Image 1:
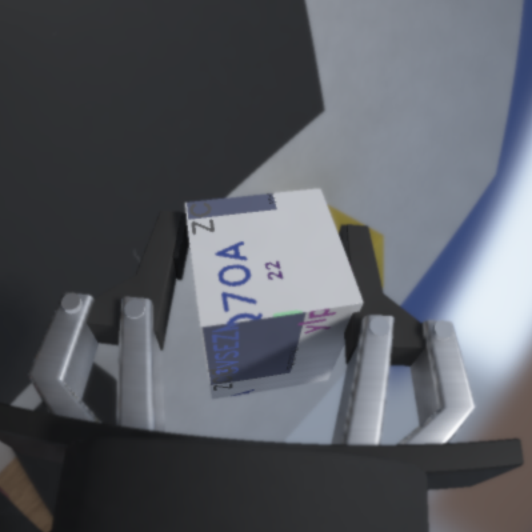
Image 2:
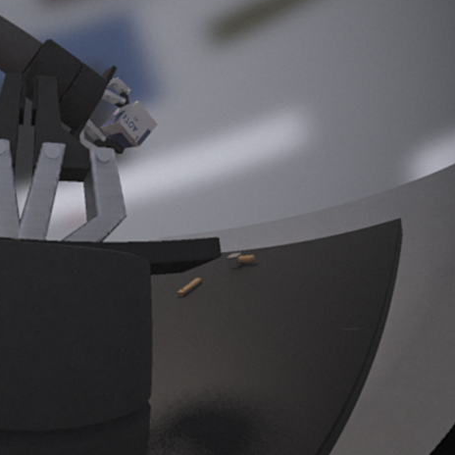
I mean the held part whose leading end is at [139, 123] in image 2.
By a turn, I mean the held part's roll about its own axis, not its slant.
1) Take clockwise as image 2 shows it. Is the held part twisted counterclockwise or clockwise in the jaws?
Clockwise
